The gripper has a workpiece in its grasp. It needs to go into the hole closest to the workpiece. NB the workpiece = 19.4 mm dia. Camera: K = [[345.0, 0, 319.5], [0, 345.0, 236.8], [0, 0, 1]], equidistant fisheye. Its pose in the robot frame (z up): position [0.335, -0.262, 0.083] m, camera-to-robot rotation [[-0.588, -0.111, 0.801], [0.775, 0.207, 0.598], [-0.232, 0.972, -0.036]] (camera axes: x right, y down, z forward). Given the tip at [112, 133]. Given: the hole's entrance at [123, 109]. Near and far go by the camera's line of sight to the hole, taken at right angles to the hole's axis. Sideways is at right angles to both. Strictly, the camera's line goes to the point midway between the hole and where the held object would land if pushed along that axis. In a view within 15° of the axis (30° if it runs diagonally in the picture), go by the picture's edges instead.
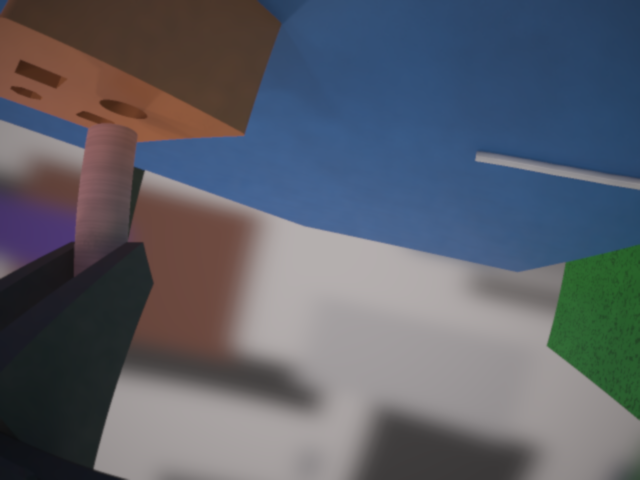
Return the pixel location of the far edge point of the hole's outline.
[121, 115]

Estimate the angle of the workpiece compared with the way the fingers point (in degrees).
59 deg

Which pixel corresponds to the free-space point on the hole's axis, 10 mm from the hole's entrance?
[114, 134]

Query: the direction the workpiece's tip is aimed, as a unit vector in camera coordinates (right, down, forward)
[0.00, -1.00, 0.09]

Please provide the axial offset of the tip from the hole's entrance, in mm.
10.6 mm

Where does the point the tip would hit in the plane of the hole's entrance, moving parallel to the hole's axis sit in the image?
[122, 106]

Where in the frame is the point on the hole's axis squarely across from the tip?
[114, 135]

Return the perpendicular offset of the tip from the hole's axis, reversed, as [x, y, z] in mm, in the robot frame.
[3.7, 0.8, 0.0]

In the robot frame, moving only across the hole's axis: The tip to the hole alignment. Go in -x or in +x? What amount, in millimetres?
+x, 3.7 mm

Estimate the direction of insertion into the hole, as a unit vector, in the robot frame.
[0.00, 0.00, -1.00]

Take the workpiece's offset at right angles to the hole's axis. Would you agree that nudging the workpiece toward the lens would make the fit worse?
Yes

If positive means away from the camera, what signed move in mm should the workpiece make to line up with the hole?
+3.7 mm

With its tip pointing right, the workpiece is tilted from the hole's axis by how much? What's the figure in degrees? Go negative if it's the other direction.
-9

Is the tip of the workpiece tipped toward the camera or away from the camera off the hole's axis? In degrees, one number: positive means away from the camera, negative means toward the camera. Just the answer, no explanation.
11

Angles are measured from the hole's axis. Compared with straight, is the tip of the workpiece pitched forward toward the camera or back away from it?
The tip is pitched back away from the camera.
